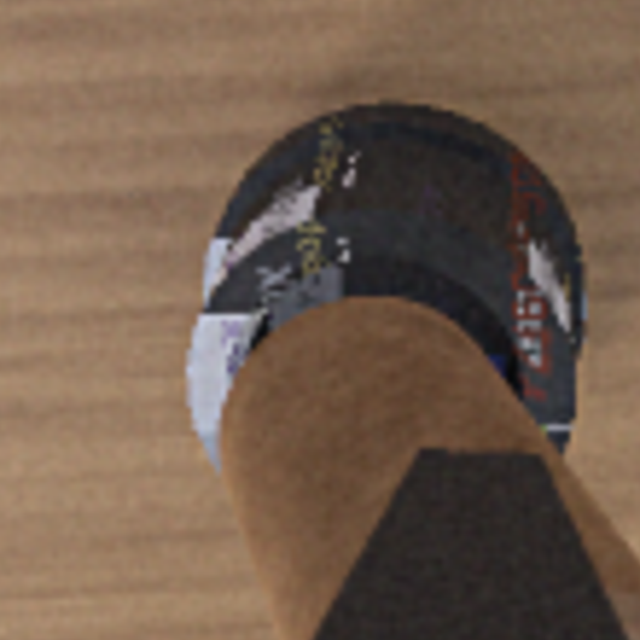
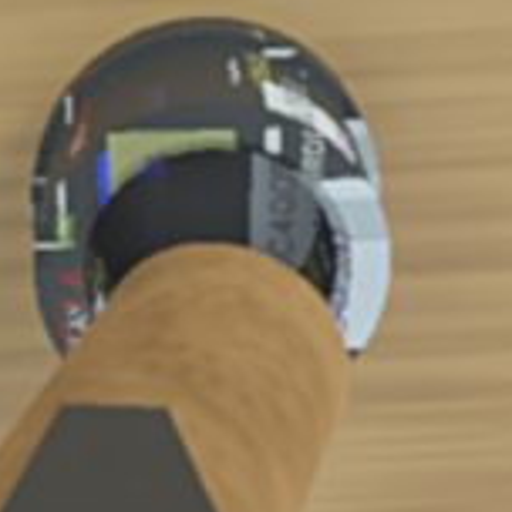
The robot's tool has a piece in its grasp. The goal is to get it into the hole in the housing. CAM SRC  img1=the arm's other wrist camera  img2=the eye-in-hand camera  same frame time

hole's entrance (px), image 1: (382, 396)
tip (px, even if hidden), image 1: (357, 425)
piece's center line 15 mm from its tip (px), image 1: (392, 490)
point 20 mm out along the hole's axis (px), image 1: (368, 485)
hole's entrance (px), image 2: (210, 276)
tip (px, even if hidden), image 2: (226, 355)
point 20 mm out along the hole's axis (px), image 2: (217, 349)
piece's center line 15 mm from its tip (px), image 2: (190, 418)
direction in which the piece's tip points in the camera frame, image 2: [0.33, -0.56, 0.76]
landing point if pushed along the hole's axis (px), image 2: (220, 304)
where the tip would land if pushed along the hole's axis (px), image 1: (368, 366)
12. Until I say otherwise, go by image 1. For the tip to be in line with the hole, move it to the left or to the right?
right
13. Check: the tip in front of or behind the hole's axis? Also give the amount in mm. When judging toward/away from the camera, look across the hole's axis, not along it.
in front, 3.5 mm
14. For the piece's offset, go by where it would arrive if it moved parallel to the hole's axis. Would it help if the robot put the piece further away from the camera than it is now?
Yes
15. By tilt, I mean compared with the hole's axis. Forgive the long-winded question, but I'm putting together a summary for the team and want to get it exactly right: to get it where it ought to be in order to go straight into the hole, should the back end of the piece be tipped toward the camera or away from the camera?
Away
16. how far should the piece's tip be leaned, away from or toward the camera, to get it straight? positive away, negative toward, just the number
-6°
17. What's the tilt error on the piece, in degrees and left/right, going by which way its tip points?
17° left
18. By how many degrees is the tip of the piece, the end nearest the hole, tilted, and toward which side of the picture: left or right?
17° to the left
